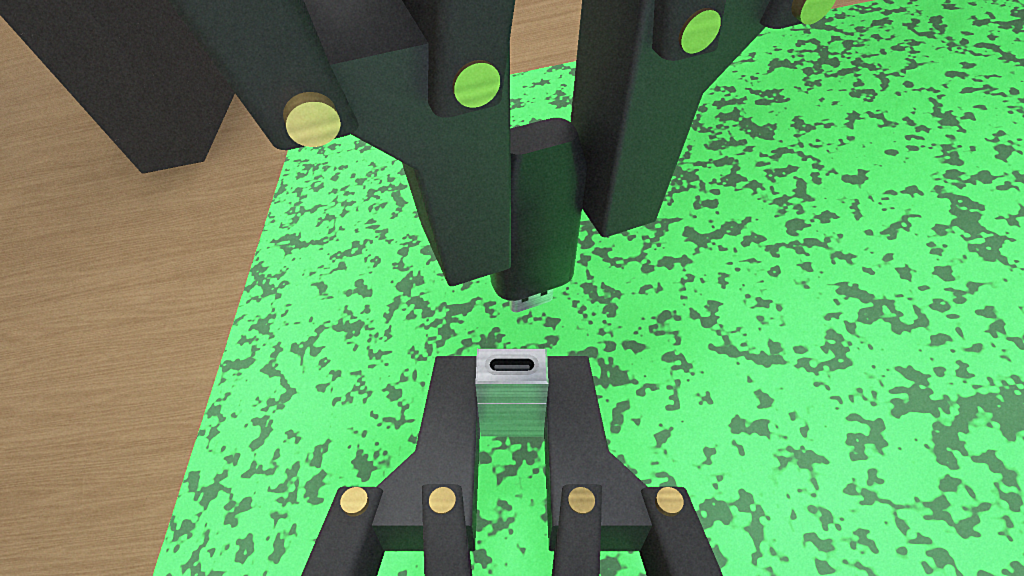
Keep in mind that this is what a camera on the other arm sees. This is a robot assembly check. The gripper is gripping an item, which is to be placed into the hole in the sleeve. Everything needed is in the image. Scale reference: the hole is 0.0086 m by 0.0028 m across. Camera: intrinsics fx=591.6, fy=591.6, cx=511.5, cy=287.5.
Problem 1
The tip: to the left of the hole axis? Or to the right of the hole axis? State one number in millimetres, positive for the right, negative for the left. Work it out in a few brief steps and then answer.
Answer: Tip at [531, 302], hole at [511, 364]
Gap along the axis ≈ 12.6 mm
Pushed straight in, it lands at [529, 341]
Its miss has a component of 17.0 px to the right
Scale that way ≈ 5.16 px/mm
Offset = 17.0 / 5.16 = 3.3 mm
So: 3.3
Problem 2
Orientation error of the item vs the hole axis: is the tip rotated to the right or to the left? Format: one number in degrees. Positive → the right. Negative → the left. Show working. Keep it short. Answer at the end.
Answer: Tip at [531, 302]
30 mm back along its center line: [536, 173]
If it were straight, that would be at [536, 173]
The difference has a component of 0.0 px to the left
At about 7.13 px/mm, that's 0.0 / 7.13 = 0.0 mm
Its rear end leans asin(0.0 / 30) = 0° that way
So: 0
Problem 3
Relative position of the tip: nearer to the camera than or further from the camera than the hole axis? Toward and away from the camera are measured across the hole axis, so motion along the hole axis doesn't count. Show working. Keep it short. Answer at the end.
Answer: Tip at [531, 302], hole at [511, 364]
Gap along the axis ≈ 12.6 mm
Pushed straight in, it lands at [529, 341]
Its miss has a component of 23.7 px further from the camera
Scale that way ≈ 4.39 px/mm
Offset = 23.7 / 4.39 = 5.4 mm
So: Further
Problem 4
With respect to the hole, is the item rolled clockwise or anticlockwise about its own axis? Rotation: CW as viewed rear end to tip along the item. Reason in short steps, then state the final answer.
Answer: Across its tip, its midline runs from [510, 309] to [551, 295]
Matched to the hole, that would run from [508, 302] to [553, 302]
So it's rolled about 23° anticlockwise
So: Anticlockwise
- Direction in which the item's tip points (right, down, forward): [0.00, 0.62, 0.78]
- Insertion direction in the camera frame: [0.00, 0.62, 0.78]
